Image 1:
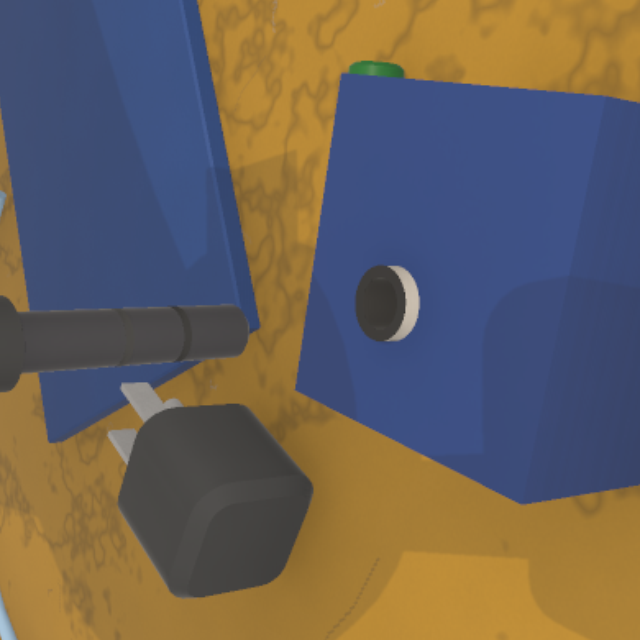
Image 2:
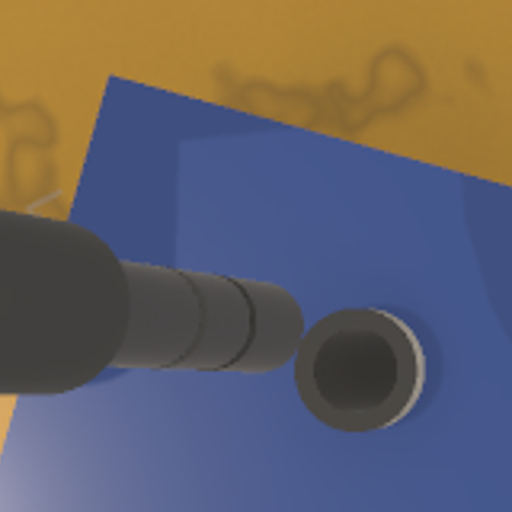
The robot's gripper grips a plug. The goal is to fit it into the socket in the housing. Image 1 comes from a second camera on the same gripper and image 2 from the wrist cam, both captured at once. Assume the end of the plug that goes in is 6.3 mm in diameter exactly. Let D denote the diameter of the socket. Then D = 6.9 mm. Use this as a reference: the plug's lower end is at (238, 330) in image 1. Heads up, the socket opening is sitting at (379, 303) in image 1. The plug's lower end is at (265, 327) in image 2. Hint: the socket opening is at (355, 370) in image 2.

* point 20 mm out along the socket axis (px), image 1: (255, 302)
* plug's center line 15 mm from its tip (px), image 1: (130, 336)
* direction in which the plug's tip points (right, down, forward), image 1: [0.75, -0.06, 0.65]
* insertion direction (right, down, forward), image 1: [0.80, -0.03, 0.60]
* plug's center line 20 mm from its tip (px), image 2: (131, 315)
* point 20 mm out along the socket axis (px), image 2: (274, 375)
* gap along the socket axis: 22.5 mm
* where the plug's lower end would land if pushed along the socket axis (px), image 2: (358, 328)
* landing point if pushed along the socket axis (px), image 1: (379, 328)
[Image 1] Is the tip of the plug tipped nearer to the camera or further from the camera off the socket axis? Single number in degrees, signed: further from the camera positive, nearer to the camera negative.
+4
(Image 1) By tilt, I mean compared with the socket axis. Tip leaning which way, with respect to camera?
Away from the camera.
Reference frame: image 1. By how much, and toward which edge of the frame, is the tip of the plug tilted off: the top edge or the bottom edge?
2° toward the top edge
